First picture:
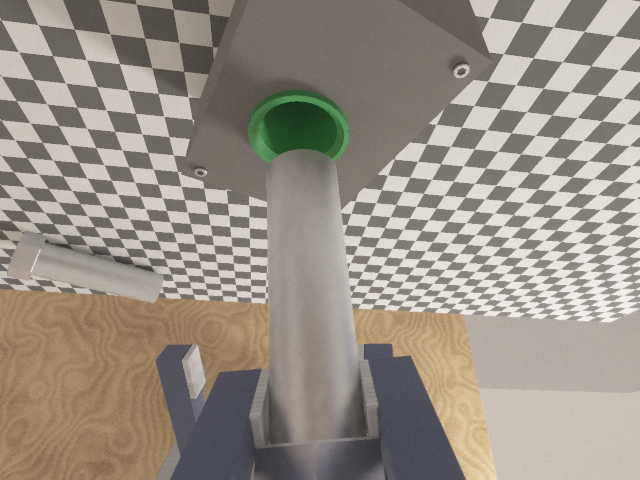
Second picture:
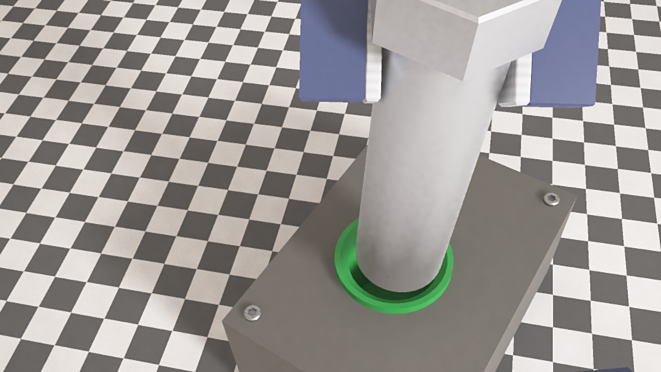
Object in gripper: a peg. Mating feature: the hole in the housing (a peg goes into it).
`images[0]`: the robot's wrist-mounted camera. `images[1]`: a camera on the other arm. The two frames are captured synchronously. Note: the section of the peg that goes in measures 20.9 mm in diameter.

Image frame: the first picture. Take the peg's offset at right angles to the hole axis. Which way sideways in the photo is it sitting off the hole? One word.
right
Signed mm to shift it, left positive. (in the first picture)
1.3 mm
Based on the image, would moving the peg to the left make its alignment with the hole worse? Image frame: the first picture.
No
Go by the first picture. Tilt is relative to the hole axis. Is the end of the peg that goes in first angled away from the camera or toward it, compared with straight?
toward
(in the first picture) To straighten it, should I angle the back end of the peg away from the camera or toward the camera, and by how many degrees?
Toward the camera, 3 degrees
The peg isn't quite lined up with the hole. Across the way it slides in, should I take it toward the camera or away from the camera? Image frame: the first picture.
toward
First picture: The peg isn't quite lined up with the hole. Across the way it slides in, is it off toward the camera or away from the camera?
away
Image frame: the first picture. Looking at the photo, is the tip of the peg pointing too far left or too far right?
It's pointing too far left.
